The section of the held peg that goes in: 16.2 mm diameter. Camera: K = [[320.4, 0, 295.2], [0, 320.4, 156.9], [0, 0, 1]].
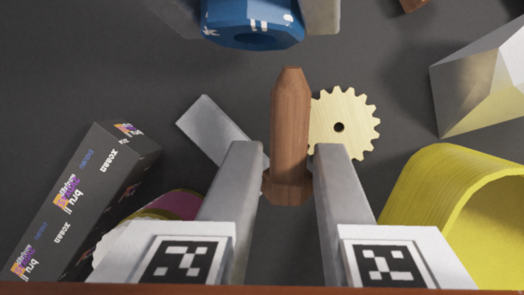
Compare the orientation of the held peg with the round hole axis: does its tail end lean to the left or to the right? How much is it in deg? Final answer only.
0 deg

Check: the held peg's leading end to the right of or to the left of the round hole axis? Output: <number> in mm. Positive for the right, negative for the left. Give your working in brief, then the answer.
Tip at (292, 67), round hole at (255, 39)
Gap along the axis ≈ 10.9 mm
Pushed straight in, it lands at (292, 37)
Its miss has a component of 37.7 px to the right
Scale that way ≈ 2.62 px/mm
Offset = 37.7 / 2.62 = 14.4 mm
=> 14.4

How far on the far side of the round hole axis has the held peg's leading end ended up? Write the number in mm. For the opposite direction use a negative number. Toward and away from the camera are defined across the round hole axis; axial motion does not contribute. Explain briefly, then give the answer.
Tip at (292, 67), round hole at (255, 39)
Gap along the axis ≈ 10.9 mm
Pushed straight in, it lands at (292, 37)
Its miss has a component of 3.5 px nearer to the camera
Scale that way ≈ 0.73 px/mm
Offset = 3.5 / 0.73 = 4.8 mm
=> -4.8

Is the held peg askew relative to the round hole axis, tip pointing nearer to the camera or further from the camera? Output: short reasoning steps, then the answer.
If it were straight, the held peg would be seen about 79° from end-on
It's seen about 101° from end-on
Its tail end leans 101 - 79 = 22° further from the camera, so its tip points nearer to the camera
=> Nearer

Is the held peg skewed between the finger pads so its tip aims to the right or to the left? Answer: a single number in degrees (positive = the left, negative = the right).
-1
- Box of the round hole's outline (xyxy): [233, 32, 276, 45]
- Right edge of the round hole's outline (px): (276, 40)
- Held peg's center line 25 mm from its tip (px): (289, 128)
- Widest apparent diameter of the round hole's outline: 44 px
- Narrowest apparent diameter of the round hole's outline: 12 px
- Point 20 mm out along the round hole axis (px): (254, 91)
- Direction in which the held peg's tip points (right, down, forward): [0.05, -0.90, -0.44]
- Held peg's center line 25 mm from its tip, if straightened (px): (290, 132)
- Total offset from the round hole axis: 15.2 mm
